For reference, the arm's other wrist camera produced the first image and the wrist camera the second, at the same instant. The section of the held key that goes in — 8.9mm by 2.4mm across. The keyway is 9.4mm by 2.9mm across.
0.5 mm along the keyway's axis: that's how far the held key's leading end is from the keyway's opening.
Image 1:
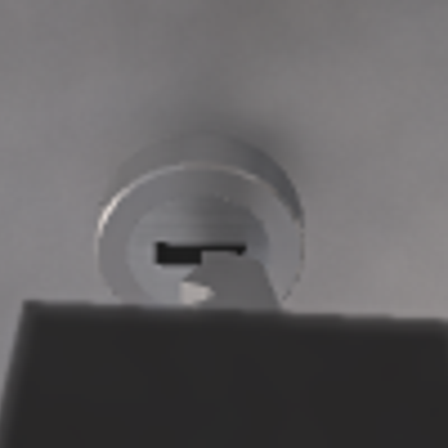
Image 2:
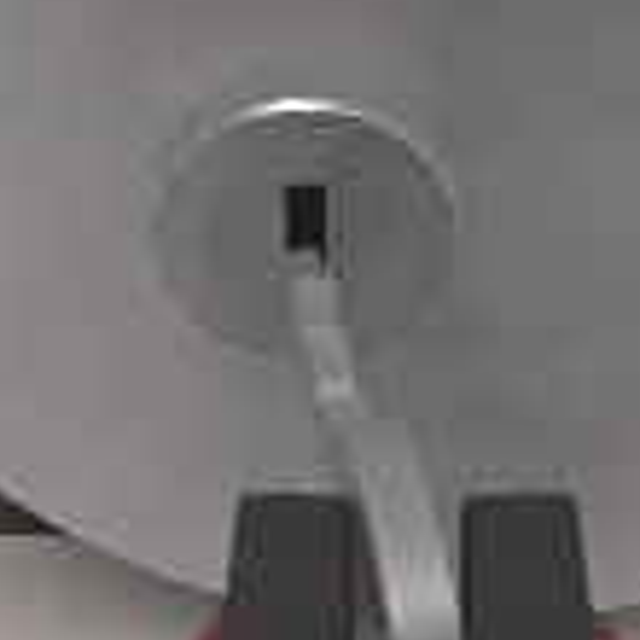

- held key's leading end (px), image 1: x=214, y=261
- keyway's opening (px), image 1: x=199, y=254
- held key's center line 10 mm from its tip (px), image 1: x=229, y=306
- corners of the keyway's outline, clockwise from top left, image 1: x=154, y=242, x=245, y=244, x=244, y=266, x=154, y=265
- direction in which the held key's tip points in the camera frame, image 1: [-0.15, -0.47, 0.87]
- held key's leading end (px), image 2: x=299, y=263
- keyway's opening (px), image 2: x=305, y=241
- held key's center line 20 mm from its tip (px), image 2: x=355, y=479
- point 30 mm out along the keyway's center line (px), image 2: x=303, y=543
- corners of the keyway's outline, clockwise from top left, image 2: x=282, y=183, x=324, y=183, x=327, y=295, x=287, y=296
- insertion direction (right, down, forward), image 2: [-0.05, -0.43, 0.90]
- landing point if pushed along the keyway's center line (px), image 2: x=299, y=259
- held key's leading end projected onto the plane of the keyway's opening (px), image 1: x=214, y=258

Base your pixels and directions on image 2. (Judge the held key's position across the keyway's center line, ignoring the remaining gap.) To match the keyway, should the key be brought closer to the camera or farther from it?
Closer

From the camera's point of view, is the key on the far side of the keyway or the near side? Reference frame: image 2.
The far side

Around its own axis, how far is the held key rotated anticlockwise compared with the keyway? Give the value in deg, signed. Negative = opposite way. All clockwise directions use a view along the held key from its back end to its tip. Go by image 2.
0

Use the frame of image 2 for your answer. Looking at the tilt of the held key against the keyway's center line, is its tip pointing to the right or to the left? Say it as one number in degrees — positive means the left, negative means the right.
10

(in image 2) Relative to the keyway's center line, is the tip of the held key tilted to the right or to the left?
left

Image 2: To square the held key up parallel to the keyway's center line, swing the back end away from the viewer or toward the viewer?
toward
